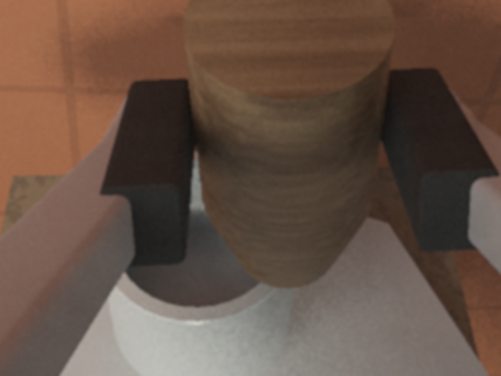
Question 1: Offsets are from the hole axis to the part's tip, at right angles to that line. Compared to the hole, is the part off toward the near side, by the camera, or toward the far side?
Toward the near side, 3.0 mm.
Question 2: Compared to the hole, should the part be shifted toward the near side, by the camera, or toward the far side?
Toward the far side, 3.0 mm.
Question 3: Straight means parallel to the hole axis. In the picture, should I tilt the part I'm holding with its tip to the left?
Yes
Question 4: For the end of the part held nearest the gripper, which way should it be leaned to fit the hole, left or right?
right
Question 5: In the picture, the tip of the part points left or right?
right
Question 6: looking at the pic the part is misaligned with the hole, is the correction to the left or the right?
to the left
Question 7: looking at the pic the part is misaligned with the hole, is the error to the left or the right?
to the right
